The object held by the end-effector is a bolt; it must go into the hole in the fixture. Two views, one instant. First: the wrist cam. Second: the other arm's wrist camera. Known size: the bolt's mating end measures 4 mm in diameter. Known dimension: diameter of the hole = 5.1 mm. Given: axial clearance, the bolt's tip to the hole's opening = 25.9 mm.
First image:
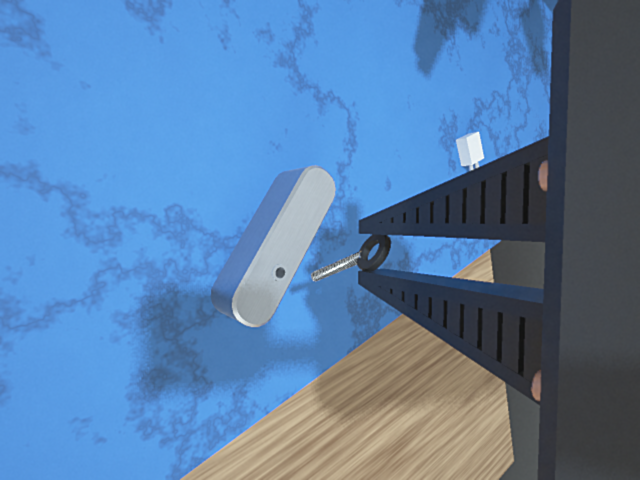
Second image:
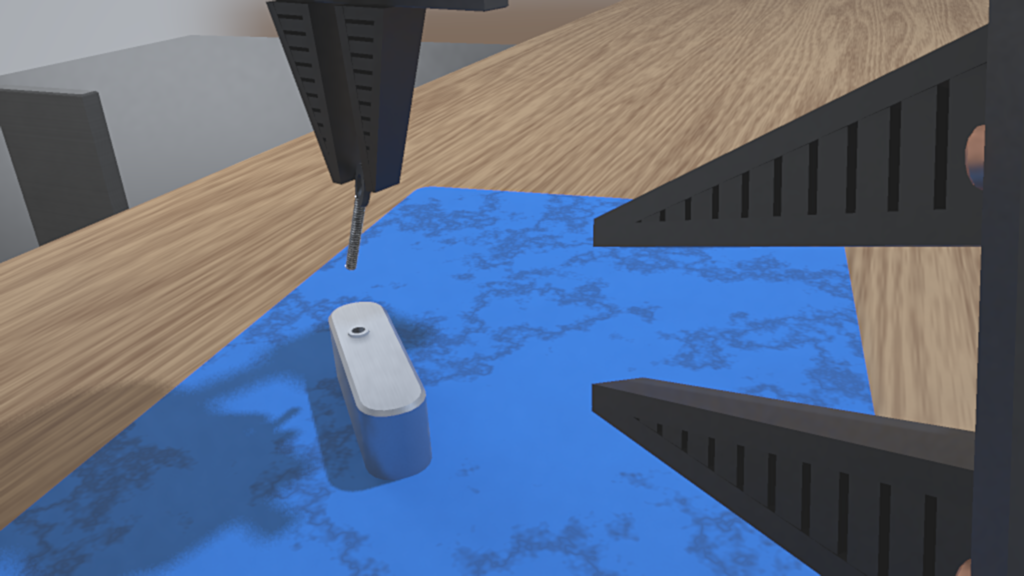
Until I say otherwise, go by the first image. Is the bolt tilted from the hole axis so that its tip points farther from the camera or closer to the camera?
Farther
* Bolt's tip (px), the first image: (314, 276)
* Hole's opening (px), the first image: (280, 272)
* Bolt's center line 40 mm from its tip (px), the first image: (384, 246)
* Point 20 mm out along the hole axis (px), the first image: (305, 278)
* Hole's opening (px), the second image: (358, 330)
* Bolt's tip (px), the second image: (350, 267)
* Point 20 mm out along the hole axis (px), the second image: (351, 281)
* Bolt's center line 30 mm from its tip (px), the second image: (361, 197)
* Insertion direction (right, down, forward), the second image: [0.04, 0.90, 0.44]
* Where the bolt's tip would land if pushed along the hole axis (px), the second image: (359, 331)
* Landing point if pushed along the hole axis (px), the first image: (281, 269)
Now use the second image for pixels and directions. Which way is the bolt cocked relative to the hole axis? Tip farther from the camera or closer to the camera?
Farther
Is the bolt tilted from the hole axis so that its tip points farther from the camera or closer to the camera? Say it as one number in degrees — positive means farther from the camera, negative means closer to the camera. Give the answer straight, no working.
+16
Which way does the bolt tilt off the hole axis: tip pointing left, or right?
Left
